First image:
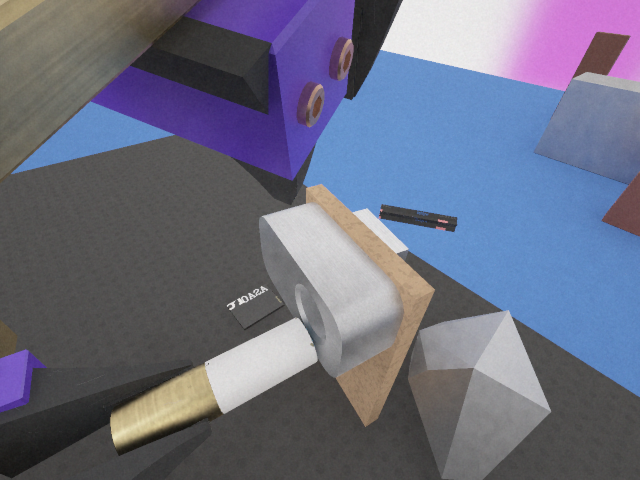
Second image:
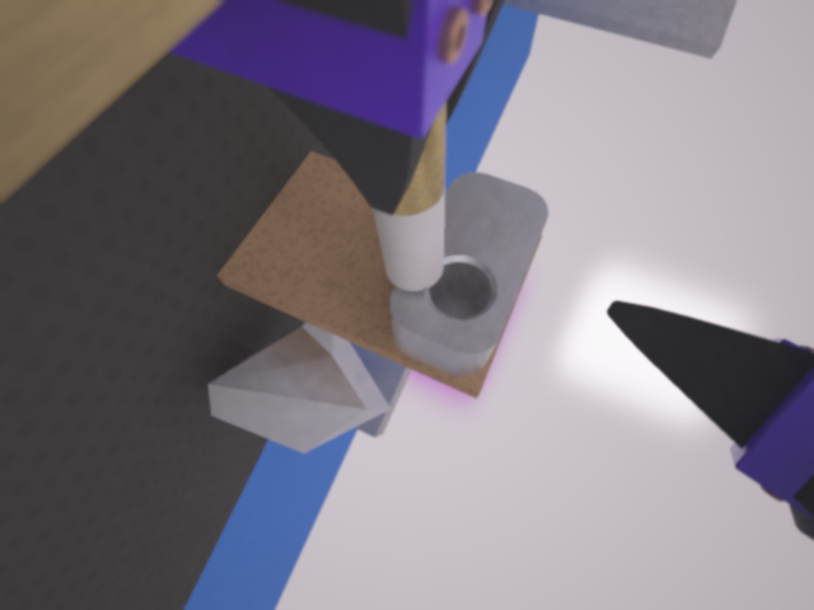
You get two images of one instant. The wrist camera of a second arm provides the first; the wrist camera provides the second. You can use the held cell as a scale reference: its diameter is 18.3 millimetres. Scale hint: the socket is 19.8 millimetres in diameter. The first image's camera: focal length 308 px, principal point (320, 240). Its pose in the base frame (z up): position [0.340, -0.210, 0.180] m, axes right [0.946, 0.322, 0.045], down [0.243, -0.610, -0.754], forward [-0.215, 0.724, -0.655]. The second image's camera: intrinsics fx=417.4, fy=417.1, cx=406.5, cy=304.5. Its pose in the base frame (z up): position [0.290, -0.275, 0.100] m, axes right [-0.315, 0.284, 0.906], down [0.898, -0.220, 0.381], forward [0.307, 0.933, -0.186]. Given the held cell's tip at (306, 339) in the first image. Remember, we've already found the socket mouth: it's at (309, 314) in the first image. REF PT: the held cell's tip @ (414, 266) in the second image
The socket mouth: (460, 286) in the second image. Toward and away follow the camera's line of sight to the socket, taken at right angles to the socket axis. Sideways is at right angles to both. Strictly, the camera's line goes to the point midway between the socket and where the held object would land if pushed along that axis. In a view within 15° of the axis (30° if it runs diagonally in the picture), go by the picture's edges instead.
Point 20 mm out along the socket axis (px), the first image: (255, 338)
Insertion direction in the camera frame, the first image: [0.87, -0.30, 0.40]
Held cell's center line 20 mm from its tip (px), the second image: (410, 227)
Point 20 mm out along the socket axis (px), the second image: (468, 251)
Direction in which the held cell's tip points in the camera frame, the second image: [0.07, 0.45, 0.89]
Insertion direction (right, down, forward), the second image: [0.01, 0.43, 0.90]
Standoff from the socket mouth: 0.7 mm
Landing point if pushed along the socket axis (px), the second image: (414, 267)
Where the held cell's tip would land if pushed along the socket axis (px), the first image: (308, 338)
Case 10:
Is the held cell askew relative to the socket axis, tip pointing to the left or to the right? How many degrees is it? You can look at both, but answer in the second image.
4° right
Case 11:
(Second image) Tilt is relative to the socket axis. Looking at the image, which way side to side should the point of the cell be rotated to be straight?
Left
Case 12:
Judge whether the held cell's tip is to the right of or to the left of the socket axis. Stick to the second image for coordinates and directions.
Left
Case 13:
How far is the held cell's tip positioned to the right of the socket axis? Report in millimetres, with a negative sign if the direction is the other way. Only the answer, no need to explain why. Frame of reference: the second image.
-15.1
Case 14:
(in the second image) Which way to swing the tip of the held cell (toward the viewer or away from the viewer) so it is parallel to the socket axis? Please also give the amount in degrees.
1° away
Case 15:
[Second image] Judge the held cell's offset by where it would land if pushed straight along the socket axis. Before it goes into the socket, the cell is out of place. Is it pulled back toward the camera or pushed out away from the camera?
Pushed out
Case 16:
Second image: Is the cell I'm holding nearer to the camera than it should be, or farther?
It's farther than it should be.
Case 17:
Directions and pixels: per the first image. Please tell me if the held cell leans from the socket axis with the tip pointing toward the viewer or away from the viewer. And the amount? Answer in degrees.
4° toward
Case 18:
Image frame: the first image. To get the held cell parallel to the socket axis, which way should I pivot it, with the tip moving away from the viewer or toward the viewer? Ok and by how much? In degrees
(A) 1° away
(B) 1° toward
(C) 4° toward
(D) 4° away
D
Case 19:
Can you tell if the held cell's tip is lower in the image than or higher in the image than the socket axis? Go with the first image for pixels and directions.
Lower
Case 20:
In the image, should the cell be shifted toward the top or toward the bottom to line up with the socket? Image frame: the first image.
Toward the top
